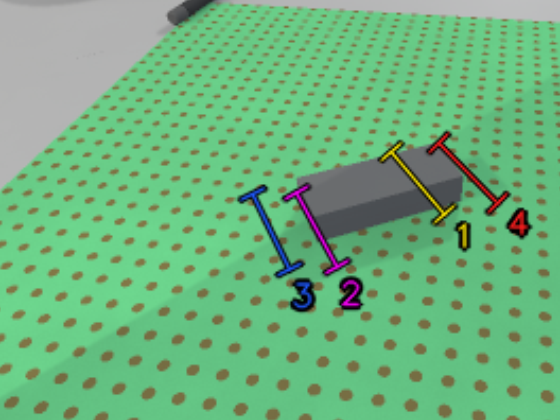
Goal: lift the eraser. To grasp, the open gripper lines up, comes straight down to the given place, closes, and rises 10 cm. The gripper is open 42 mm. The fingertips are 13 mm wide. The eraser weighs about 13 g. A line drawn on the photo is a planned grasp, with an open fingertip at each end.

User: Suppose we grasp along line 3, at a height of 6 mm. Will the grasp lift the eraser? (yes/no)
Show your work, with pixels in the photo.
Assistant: Open fingertips: (252, 194) and (289, 269)
Way in: clear.
Between the pads: nothing. They close 7 mm to the side of it.
Answer: no
